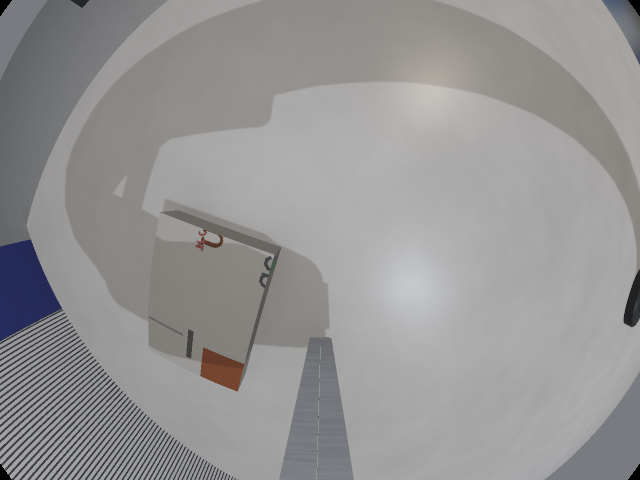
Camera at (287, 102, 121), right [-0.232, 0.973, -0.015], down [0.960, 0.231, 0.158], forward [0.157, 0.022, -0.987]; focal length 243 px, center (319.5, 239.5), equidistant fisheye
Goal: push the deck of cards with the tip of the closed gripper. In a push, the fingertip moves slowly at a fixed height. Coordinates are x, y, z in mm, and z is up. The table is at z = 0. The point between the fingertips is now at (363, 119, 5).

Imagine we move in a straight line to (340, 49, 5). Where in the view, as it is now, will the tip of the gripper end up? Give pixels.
(206, 275)

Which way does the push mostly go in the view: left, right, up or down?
left

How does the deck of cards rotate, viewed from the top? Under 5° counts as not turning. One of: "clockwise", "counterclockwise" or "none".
counterclockwise

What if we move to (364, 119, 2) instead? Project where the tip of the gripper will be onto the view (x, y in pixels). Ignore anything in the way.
(320, 342)

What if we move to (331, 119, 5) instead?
(335, 292)
